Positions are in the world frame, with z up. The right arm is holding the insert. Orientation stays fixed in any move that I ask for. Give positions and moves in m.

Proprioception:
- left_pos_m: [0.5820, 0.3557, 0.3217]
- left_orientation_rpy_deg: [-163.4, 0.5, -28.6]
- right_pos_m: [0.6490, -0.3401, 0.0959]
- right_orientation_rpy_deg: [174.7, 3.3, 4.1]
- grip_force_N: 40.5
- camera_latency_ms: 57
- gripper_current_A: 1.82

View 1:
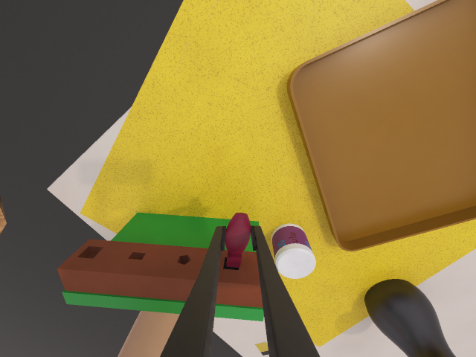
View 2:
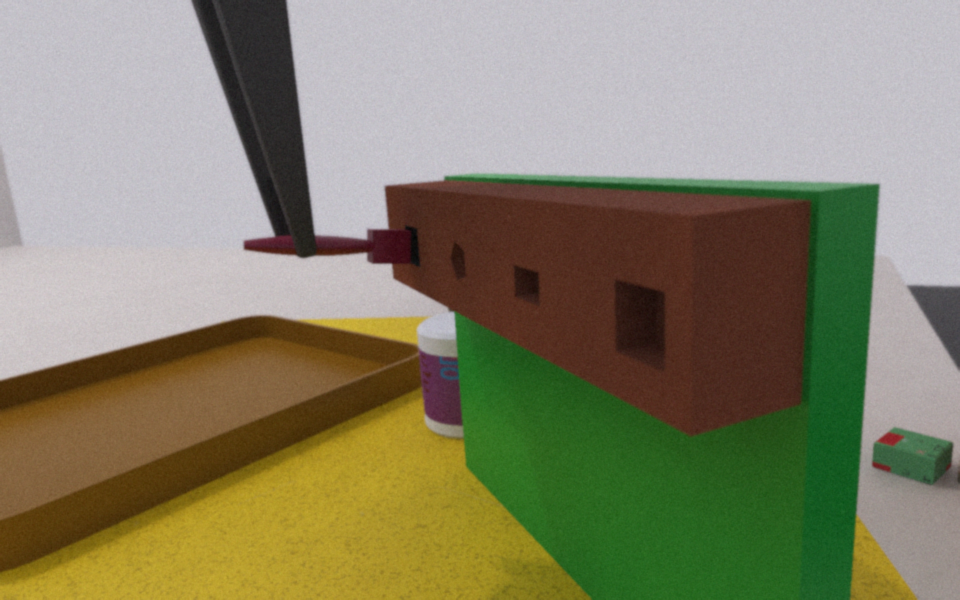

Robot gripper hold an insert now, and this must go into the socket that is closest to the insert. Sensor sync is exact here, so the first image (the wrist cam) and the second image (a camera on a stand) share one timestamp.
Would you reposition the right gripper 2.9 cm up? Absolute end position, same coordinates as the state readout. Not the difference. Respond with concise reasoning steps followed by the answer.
Now at [0.6490, -0.3401, 0.0959]
Move by [0.0000, 0.0000, 0.0290]
x: 0.6490 + 0.0000 = 0.6490
y: -0.3401 + 0.0000 = -0.3401
z: 0.0959 + 0.0290 = 0.1249
=> [0.6490, -0.3401, 0.1249]
